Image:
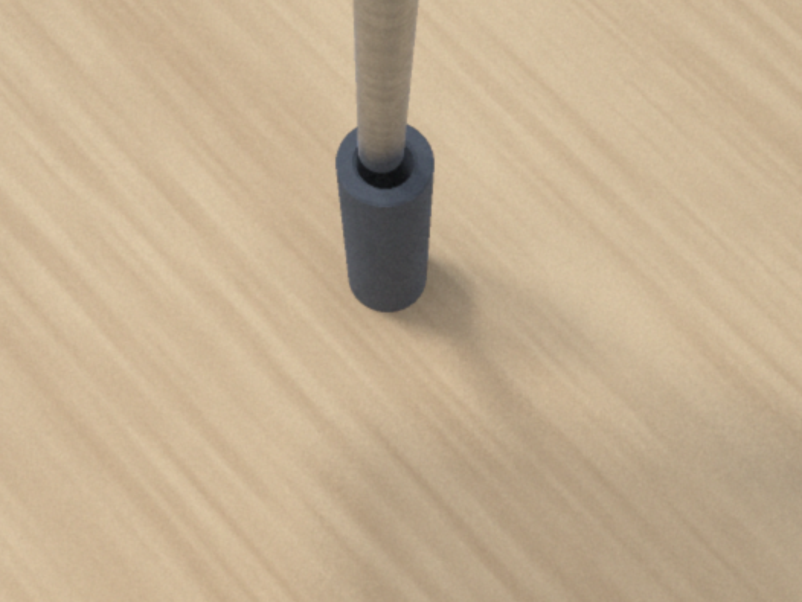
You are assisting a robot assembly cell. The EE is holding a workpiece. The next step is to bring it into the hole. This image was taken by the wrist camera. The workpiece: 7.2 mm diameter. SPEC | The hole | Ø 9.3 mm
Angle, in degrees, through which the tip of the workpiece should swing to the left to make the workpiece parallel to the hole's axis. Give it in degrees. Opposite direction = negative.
-1
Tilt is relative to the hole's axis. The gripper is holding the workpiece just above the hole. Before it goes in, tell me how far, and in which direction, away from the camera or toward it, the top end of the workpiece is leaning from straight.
12 degrees, toward the camera
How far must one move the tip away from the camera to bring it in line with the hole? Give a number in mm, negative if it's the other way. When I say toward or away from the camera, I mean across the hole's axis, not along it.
0
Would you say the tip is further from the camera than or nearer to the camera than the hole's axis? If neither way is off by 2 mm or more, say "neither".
neither
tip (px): (381, 150)
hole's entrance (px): (385, 161)
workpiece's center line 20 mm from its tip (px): (382, 101)
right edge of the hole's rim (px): (414, 160)
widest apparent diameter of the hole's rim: 58 px
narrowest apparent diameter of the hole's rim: 52 px
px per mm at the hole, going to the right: 6.3
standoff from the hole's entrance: 3 mm
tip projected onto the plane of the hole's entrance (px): (381, 158)
